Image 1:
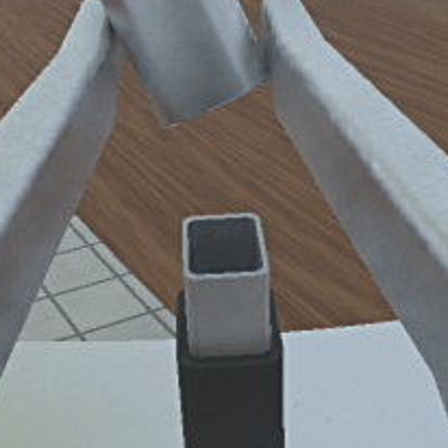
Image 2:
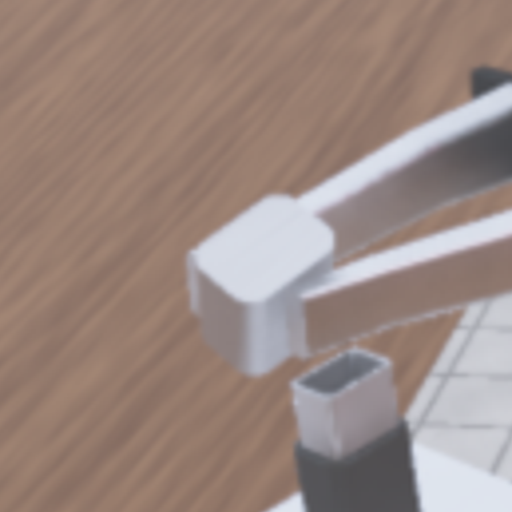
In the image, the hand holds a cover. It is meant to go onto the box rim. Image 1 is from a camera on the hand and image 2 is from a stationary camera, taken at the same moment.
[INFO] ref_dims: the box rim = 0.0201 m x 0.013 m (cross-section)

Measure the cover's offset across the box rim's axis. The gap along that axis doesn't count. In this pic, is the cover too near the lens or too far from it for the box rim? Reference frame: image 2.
Too near
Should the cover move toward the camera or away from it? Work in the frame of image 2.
away
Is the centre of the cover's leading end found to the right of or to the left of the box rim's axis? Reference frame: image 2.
left
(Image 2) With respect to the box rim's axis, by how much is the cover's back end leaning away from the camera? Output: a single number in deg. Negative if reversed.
-25
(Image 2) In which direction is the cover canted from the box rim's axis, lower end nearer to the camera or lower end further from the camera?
further
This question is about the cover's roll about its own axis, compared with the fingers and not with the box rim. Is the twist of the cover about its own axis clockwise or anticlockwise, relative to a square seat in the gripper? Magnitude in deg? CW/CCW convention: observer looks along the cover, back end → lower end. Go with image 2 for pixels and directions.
4° clockwise
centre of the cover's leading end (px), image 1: [218, 92]
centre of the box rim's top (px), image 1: [223, 244]
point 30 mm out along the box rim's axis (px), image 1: [215, 71]
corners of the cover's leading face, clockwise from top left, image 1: [172, 101], [266, 57], [272, 81], [160, 133]
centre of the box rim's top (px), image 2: [340, 373]
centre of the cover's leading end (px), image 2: [267, 323]
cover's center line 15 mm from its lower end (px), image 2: [266, 278]
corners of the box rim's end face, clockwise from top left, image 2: [287, 384], [353, 346], [393, 361], [327, 400]
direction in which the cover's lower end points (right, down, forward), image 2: [-0.02, 0.54, 0.84]
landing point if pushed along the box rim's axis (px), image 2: [281, 405]
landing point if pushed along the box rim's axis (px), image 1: [222, 196]
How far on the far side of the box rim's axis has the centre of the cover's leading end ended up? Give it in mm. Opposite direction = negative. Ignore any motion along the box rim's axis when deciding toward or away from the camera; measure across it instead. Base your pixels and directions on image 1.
17
